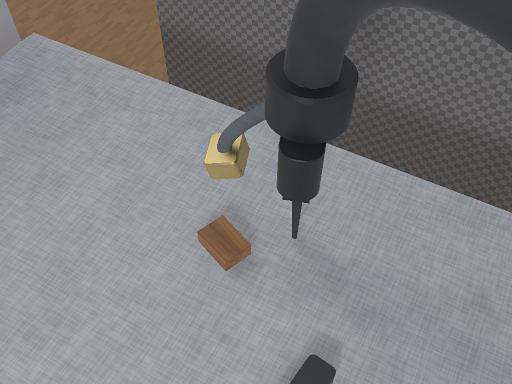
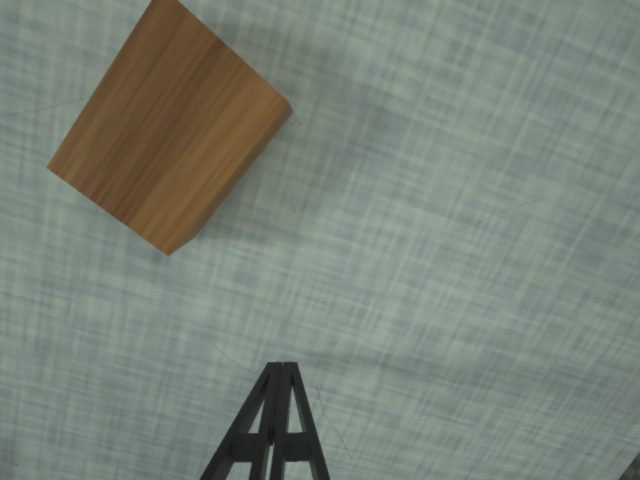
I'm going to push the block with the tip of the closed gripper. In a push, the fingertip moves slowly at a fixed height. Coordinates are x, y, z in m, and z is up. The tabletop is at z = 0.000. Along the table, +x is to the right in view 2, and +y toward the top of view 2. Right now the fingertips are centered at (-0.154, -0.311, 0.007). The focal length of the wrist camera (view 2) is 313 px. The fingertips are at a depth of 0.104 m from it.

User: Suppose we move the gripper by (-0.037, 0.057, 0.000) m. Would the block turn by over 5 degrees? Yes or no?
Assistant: Yes
